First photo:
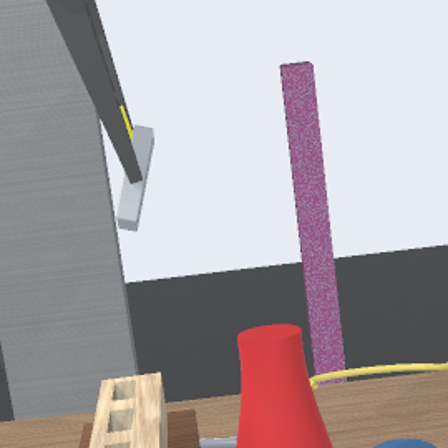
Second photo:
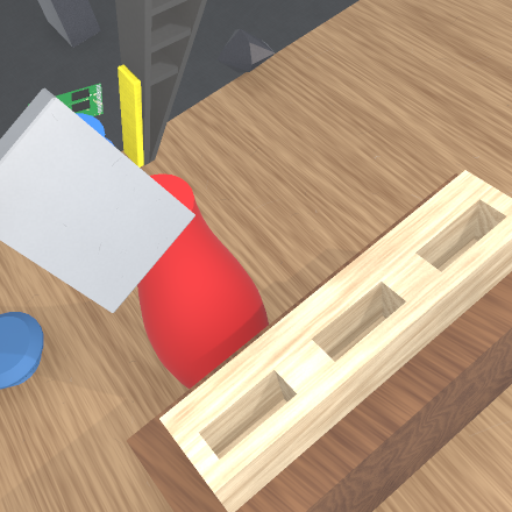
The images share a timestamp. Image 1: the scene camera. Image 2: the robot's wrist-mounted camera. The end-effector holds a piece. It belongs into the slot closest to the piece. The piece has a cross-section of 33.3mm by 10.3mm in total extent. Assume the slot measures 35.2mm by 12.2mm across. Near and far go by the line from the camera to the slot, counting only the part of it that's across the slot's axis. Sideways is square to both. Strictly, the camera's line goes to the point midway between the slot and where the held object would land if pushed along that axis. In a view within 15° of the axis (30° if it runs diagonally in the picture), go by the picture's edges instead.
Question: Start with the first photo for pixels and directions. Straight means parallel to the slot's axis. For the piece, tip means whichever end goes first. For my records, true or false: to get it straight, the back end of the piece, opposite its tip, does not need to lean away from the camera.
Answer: True
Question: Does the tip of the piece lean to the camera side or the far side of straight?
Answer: It leans to the camera side, by 17.5°.
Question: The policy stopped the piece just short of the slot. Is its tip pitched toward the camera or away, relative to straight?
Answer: Its tip is pitched toward the camera.
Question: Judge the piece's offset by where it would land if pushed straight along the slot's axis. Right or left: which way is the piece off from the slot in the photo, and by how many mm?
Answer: Right, 14.6 mm
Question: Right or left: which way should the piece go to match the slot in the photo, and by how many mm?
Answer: Left, 14.6 mm
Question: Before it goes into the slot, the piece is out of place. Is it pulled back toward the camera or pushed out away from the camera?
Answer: Pushed out
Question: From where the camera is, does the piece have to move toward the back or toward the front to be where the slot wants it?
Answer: front
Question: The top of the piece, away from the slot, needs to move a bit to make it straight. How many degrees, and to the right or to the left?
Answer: 19.3° to the left
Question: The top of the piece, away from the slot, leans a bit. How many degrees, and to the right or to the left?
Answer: 19.3° to the right
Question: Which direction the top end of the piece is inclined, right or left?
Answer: It is inclined to the right.
